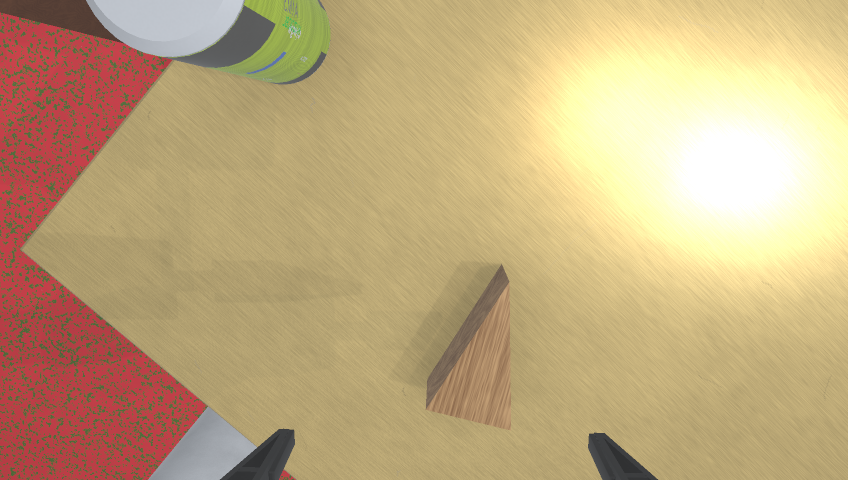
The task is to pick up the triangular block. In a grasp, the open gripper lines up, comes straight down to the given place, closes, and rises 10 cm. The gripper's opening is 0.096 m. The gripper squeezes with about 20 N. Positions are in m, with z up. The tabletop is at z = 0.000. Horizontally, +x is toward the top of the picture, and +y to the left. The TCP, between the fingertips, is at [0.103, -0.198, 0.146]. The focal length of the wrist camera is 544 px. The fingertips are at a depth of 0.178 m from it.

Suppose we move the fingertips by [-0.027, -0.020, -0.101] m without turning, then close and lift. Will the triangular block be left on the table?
Yes.

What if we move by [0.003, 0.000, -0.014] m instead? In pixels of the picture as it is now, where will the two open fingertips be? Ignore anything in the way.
[305, 406] and [577, 409]

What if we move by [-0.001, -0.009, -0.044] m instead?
[345, 378] and [581, 380]
